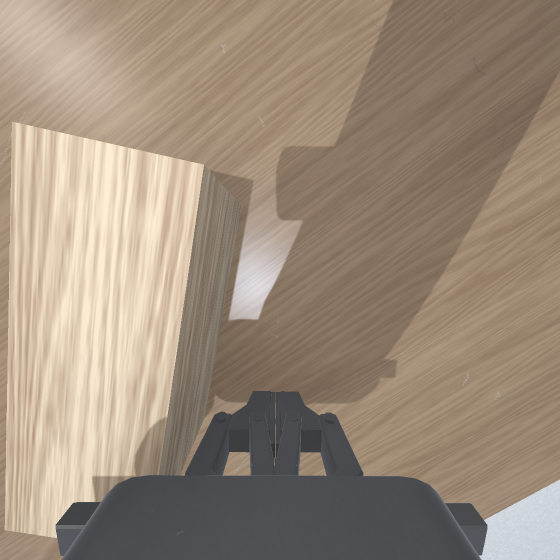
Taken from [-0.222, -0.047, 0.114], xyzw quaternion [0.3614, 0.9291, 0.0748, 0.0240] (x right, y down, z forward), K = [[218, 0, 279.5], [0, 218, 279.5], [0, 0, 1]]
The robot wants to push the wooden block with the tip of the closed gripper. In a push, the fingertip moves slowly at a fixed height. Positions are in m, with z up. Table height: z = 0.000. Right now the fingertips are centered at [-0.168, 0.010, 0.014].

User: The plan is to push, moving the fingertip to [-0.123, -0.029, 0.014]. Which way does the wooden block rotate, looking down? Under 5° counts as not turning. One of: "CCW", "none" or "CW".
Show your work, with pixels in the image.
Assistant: The push goes from [275, 400] to [159, 404].
In the image, it goes mostly left.
The center of mass is at [148, 332]. Projected to the push's height, it's at [166, 321].
The push's line passes below the center of mass.
Pushing left, below the center of mass, turns it clockwise.
Answer: CW
